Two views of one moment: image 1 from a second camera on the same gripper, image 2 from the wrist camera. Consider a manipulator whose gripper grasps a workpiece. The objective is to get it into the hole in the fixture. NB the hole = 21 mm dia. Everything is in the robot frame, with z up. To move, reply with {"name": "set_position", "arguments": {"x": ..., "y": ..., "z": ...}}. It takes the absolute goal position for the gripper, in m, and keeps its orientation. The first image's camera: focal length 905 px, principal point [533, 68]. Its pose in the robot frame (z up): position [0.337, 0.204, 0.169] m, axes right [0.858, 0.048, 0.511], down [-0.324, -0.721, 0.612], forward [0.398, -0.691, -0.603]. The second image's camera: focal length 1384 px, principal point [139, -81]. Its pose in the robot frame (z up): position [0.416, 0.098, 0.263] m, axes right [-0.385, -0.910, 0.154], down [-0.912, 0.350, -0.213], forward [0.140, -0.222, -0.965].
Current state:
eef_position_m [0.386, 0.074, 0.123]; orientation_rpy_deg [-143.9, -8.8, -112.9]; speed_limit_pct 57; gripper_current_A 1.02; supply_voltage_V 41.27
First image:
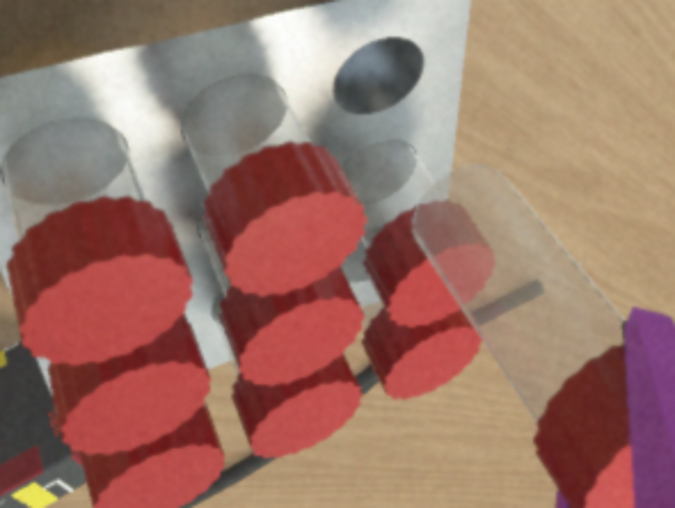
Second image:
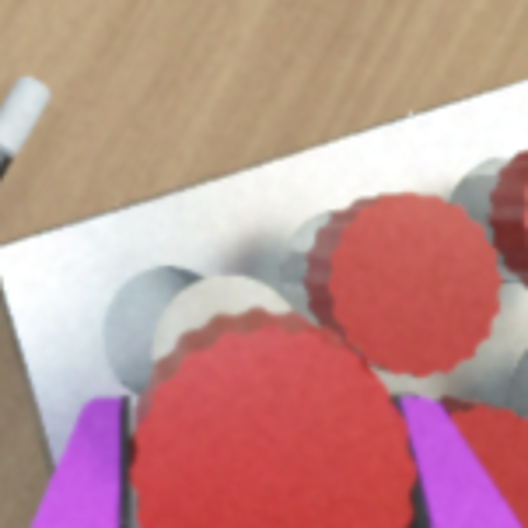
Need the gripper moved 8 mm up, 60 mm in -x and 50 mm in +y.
{"name": "set_position", "arguments": {"x": 0.326, "y": 0.124, "z": 0.131}}

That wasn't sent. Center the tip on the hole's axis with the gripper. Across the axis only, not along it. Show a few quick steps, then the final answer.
Now at [0.386, 0.074, 0.123]
Move by [0.000, 0.002, 0.000]
x: 0.386 + 0.000 = 0.386
y: 0.074 + 0.002 = 0.076
z: 0.123 + 0.000 = 0.123
=> {"name": "set_position", "arguments": {"x": 0.386, "y": 0.076, "z": 0.123}}
